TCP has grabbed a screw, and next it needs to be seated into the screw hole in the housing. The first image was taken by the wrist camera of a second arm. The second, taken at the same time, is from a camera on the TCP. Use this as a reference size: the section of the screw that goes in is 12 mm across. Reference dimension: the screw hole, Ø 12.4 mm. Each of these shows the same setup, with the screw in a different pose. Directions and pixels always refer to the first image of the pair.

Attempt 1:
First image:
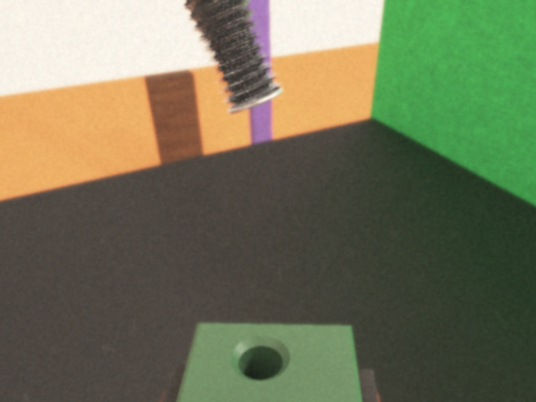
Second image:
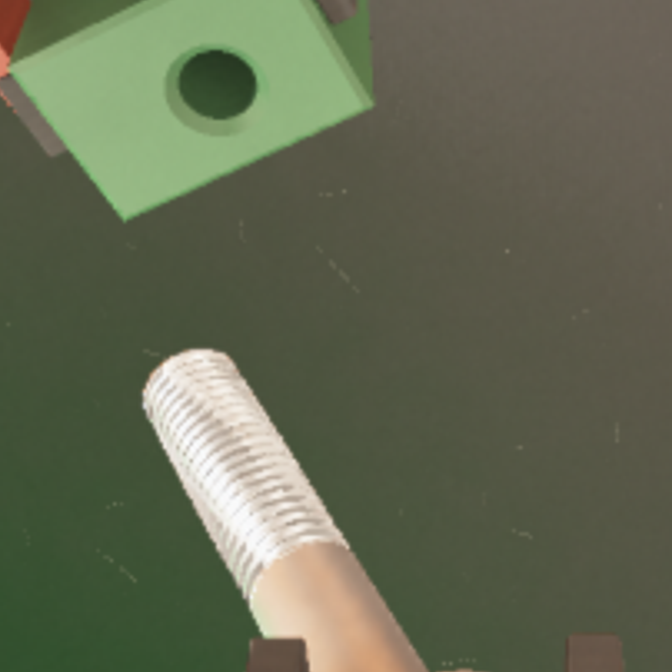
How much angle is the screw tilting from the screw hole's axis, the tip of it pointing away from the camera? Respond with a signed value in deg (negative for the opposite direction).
-10

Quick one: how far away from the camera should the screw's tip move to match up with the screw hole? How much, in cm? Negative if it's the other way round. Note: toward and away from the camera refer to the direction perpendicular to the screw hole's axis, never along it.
-0.3

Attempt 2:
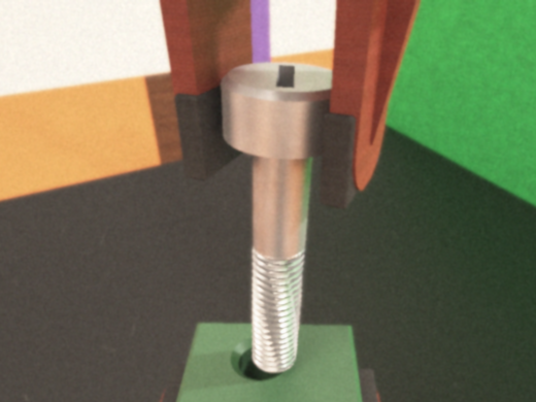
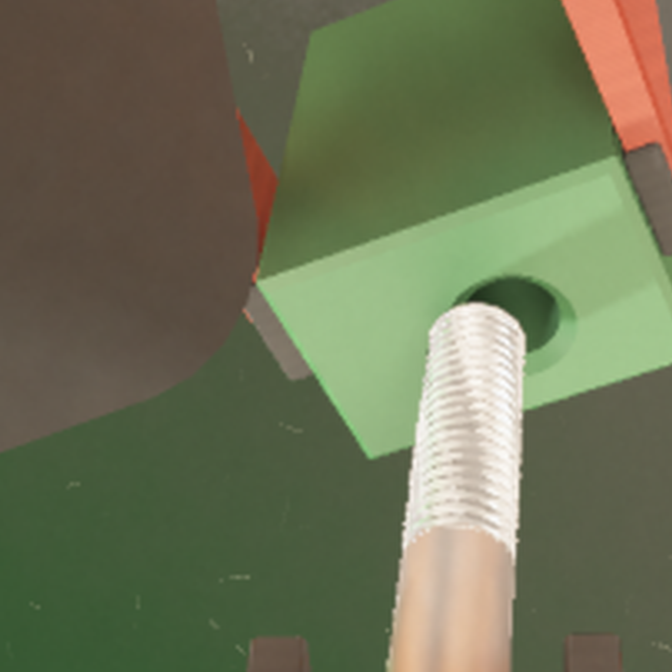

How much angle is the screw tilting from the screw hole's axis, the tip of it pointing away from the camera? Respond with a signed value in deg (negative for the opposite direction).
1

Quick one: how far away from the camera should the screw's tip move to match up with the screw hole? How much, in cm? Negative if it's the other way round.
0.2

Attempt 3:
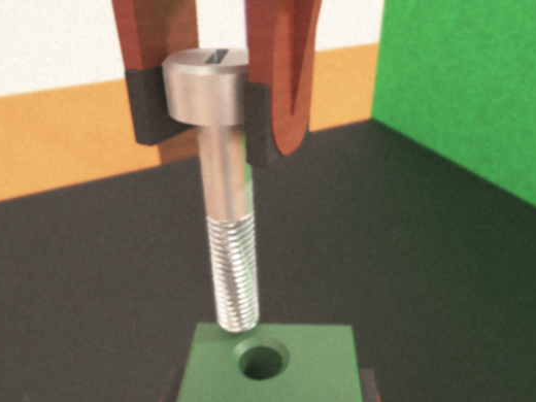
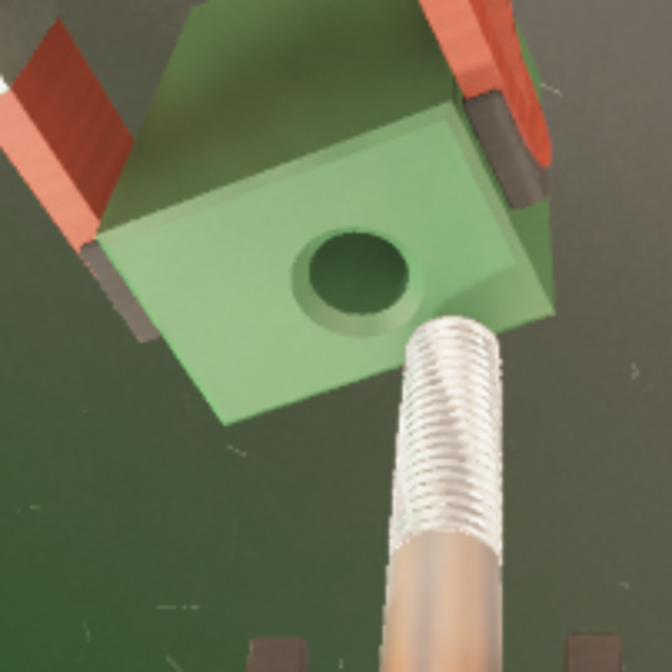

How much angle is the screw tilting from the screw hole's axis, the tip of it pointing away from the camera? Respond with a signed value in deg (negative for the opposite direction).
0

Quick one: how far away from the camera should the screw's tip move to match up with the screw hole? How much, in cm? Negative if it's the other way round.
-1.3
